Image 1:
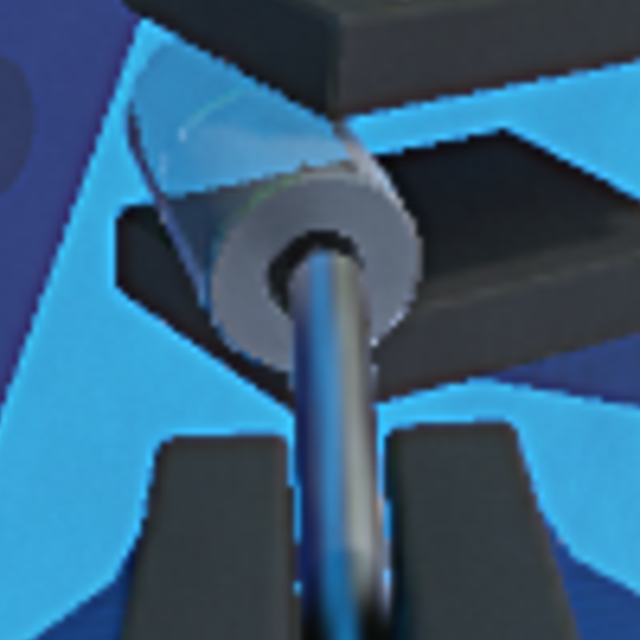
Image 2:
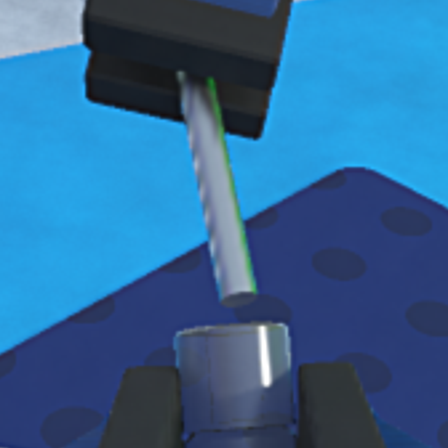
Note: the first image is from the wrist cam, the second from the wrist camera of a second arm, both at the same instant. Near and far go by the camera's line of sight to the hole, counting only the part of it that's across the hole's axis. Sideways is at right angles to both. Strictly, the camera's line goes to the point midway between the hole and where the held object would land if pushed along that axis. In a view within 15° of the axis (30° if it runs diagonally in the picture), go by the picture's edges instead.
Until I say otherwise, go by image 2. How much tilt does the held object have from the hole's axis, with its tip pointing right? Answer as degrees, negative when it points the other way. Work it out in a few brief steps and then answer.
Tip at (239, 299)
30 mm back along its center line: (196, 84)
If it were straight, that would be at (219, 54)
The difference has a component of 26.0 px left
At about 7.99 px/mm, that's 26.0 / 7.99 = 3.3 mm
Its tail end leans asin(3.3 / 30) = 6° that way, so its tip points right
Answer: 6
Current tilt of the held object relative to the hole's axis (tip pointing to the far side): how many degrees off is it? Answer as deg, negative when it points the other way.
-13
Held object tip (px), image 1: (328, 285)
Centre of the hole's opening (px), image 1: (315, 276)
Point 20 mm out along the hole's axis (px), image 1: (409, 443)
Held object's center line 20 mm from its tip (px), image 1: (339, 491)
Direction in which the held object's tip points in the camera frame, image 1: [-0.04, -0.67, 0.74]
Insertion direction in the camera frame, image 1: [-0.28, -0.58, 0.77]
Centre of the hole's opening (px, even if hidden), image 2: (230, 330)
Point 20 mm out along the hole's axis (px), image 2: (217, 167)
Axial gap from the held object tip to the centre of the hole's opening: 3.7 mm
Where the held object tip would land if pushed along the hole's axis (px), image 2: (241, 329)
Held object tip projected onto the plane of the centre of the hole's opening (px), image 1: (311, 257)
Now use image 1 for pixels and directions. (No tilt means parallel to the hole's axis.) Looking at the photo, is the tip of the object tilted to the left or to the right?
To the right.
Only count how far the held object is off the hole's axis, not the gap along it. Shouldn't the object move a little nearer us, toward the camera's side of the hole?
No
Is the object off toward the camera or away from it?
toward
